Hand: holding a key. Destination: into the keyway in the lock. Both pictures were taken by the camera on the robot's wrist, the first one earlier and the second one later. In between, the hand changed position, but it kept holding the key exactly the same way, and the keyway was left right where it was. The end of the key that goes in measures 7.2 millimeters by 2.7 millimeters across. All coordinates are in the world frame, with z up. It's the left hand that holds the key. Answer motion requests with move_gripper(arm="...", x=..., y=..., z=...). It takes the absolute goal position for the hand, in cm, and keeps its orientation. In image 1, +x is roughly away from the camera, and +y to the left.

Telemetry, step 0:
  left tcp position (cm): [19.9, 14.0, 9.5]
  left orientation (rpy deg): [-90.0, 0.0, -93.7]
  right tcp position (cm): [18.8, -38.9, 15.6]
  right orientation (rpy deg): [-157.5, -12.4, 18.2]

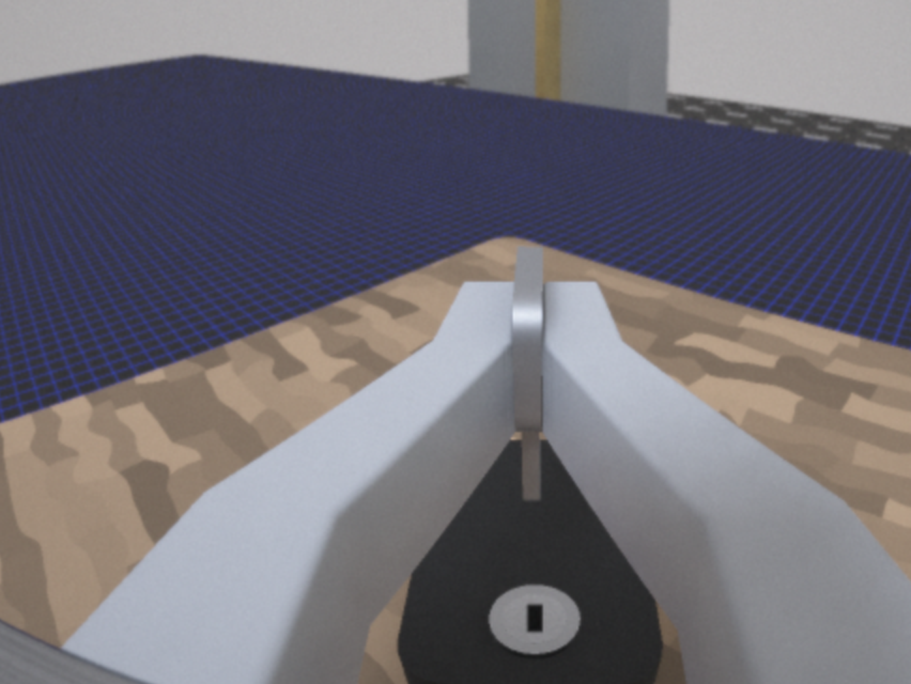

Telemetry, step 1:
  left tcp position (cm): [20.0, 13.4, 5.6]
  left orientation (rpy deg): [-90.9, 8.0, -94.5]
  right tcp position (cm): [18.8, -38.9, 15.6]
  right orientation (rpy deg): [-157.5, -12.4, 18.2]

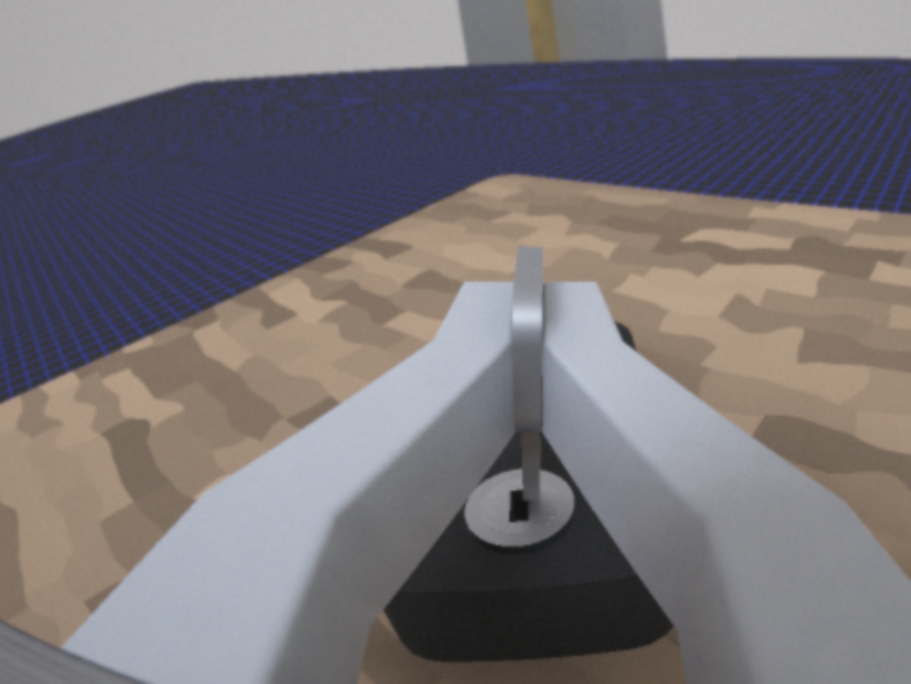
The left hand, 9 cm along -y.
move_gripper(arm="left", x=20.0, y=4.4, z=5.6)
